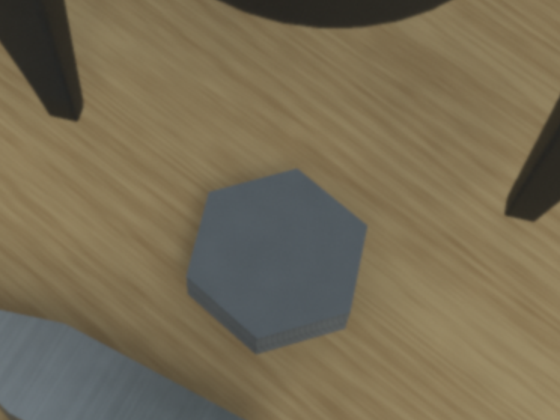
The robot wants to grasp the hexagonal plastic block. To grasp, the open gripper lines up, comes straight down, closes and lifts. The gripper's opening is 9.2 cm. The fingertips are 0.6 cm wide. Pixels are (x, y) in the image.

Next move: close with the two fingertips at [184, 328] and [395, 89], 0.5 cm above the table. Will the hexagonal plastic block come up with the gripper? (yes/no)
yes
